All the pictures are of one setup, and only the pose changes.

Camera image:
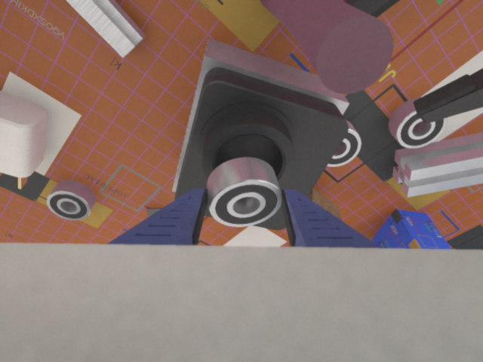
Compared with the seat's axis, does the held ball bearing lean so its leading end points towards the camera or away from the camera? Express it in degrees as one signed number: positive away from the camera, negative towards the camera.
-8

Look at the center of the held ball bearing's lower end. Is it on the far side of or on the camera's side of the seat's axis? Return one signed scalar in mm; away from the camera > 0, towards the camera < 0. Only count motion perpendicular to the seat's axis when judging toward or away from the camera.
2

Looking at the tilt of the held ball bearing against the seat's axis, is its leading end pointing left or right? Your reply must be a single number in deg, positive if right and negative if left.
-7

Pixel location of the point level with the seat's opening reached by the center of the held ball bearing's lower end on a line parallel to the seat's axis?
(241, 171)

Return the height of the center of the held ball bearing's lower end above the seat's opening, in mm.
7 mm

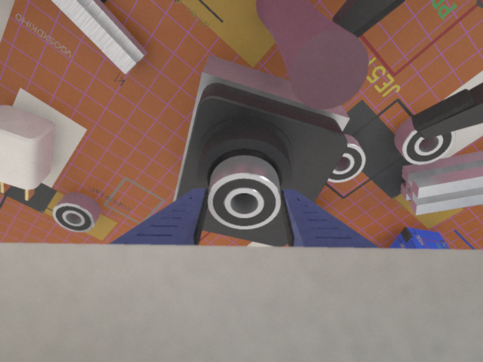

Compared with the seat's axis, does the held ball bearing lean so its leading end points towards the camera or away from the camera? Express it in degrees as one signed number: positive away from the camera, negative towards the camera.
0

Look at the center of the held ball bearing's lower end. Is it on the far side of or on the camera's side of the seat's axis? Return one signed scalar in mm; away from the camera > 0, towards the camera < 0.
0

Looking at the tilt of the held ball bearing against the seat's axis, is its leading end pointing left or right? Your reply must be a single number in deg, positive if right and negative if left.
0

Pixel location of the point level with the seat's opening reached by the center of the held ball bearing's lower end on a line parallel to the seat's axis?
(244, 180)

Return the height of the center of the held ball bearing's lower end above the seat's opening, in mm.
2 mm

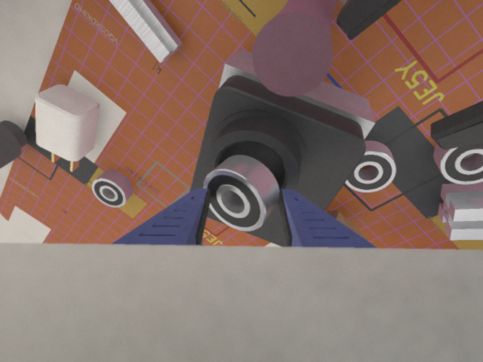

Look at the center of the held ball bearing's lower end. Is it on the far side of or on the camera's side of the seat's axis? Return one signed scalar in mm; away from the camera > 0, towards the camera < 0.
2

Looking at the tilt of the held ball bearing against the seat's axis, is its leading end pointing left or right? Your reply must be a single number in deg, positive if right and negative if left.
17

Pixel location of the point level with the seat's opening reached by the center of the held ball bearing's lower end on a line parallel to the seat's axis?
(250, 178)

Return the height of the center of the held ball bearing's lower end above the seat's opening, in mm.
4 mm
